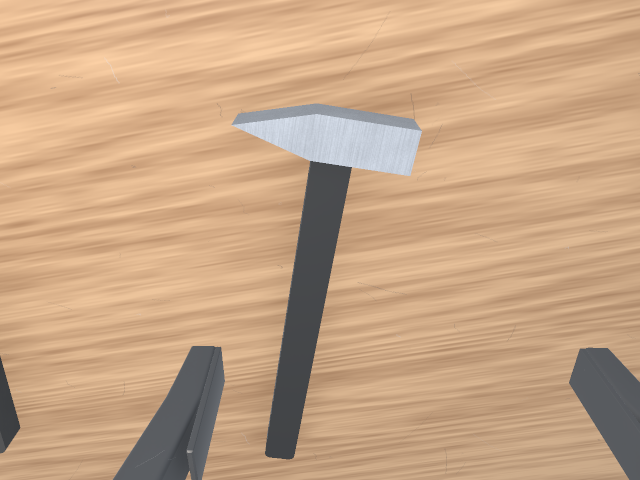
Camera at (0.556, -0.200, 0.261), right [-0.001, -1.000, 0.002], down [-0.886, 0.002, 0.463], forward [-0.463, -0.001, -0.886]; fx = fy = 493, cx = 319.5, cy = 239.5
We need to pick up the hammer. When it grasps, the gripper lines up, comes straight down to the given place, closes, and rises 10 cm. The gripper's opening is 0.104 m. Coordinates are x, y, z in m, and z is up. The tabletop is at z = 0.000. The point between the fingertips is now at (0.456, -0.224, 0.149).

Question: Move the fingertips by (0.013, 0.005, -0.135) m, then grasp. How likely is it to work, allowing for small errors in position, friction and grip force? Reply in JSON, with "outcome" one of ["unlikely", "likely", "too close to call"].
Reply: {"outcome": "likely"}

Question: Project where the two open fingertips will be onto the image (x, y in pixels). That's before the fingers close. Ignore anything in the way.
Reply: (255, 170) and (452, 171)

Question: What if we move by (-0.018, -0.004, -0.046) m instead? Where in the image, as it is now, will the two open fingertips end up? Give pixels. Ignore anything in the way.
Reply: (257, 318) and (520, 319)

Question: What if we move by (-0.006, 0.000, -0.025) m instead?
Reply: (238, 328) and (538, 329)
